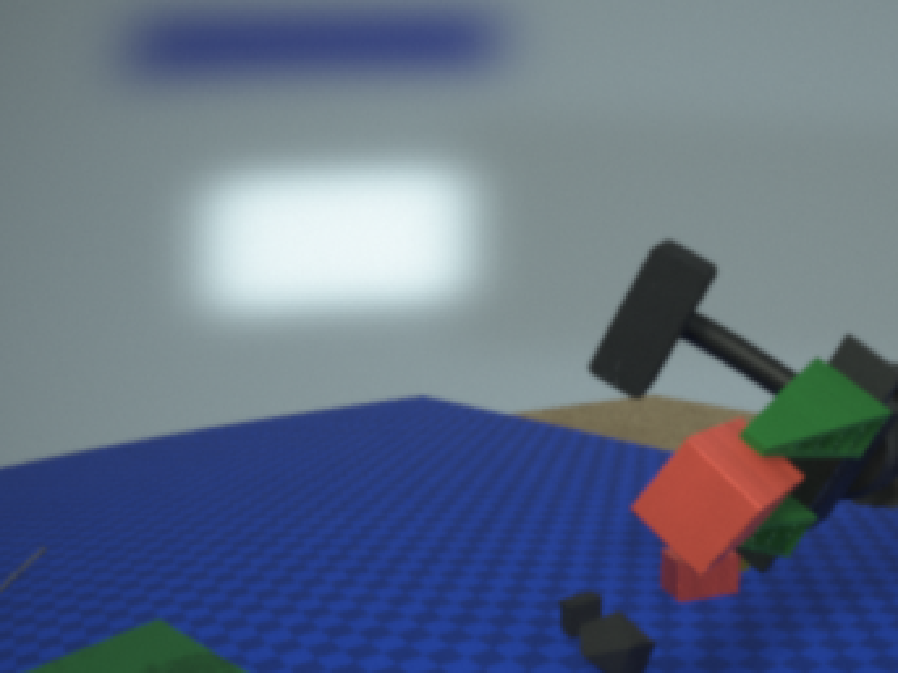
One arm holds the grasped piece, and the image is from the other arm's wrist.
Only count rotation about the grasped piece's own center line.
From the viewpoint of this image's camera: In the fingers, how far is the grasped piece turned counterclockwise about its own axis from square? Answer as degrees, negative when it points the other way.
-7
